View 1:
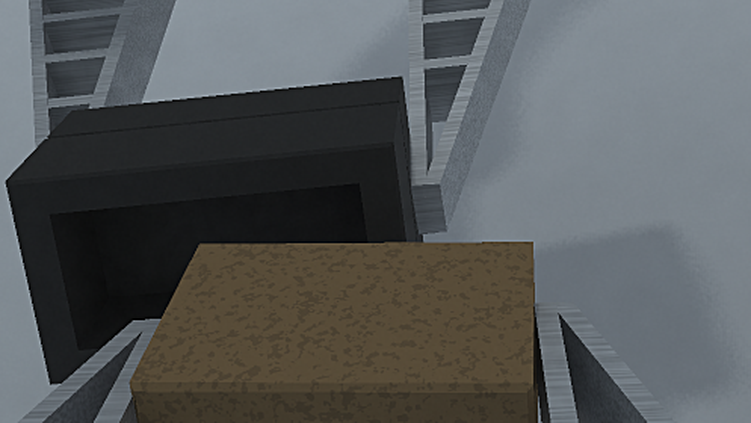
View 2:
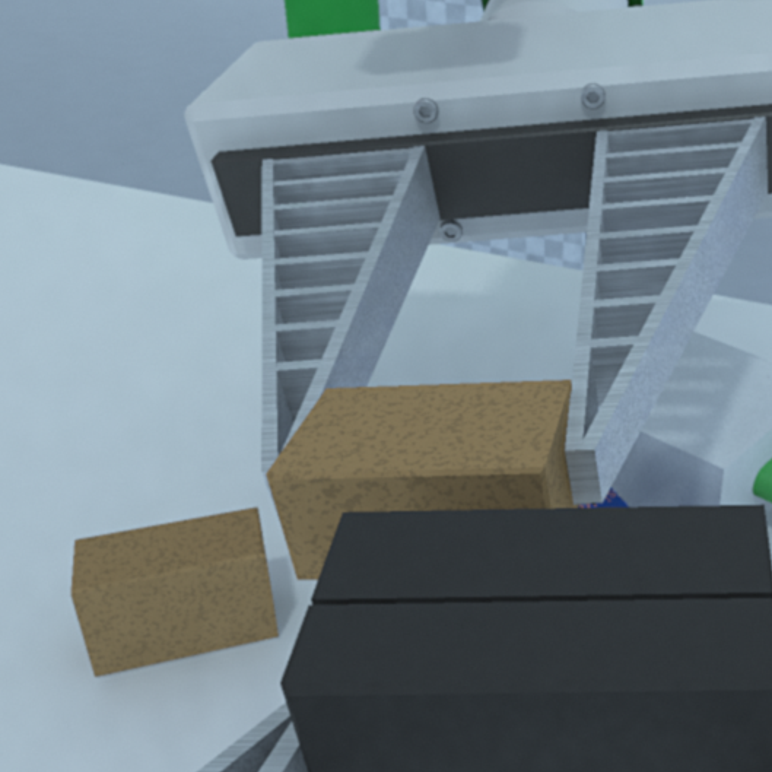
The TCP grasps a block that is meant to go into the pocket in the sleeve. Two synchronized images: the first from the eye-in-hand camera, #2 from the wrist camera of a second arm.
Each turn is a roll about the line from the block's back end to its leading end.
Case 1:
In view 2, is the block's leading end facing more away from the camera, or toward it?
Toward
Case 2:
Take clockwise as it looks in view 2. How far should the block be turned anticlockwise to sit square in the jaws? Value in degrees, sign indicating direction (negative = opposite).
0
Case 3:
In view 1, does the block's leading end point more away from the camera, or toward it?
Away
